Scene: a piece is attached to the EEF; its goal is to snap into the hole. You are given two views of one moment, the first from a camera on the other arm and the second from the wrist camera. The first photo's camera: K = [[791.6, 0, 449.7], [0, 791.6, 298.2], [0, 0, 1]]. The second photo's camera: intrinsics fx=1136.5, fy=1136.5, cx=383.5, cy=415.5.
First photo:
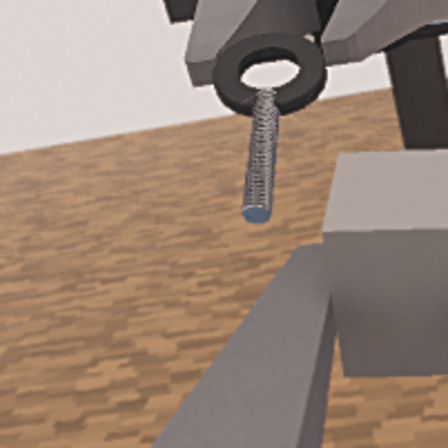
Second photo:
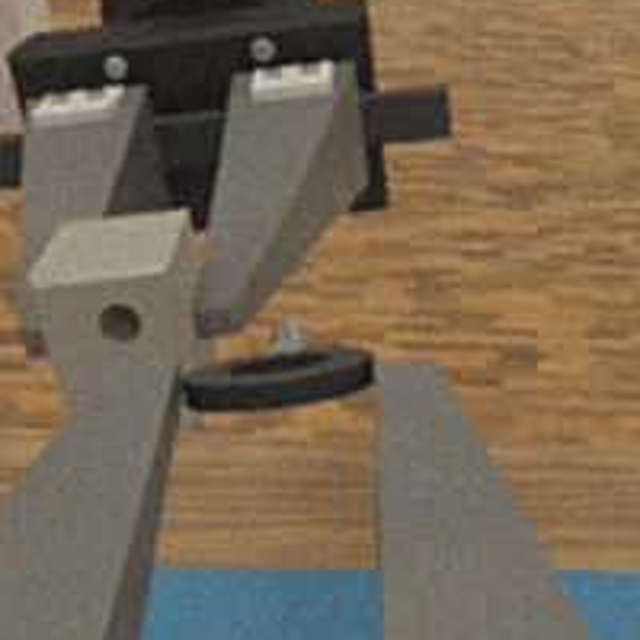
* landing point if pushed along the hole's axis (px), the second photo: (291, 331)
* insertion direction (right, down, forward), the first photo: [0.01, 0.62, -0.79]
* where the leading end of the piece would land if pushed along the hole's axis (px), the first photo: (255, 218)

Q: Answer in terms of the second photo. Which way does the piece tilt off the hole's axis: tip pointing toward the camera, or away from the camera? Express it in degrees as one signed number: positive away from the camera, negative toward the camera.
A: +17

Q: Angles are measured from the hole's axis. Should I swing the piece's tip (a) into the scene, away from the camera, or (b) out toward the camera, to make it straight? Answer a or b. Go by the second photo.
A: b
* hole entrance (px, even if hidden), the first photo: (397, 192)

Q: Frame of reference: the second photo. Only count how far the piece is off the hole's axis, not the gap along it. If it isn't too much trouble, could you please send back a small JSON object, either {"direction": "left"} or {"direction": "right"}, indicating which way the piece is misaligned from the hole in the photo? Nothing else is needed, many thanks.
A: {"direction": "right"}

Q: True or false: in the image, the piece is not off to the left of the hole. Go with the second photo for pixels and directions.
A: True
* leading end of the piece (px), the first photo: (256, 215)
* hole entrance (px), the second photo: (120, 323)

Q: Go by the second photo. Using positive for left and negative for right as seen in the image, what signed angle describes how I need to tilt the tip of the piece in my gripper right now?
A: 4°

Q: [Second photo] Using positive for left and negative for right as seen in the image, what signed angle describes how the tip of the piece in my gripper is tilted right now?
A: -4°
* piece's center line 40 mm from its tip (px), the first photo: (271, 60)
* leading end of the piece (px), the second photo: (290, 334)
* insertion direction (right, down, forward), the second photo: [-0.03, -0.49, 0.87]
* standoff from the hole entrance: 0.8 mm
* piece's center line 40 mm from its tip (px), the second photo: (278, 383)
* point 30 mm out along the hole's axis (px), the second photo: (76, 428)
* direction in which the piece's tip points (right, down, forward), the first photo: [0.06, 0.82, -0.57]
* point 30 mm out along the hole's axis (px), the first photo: (404, 112)
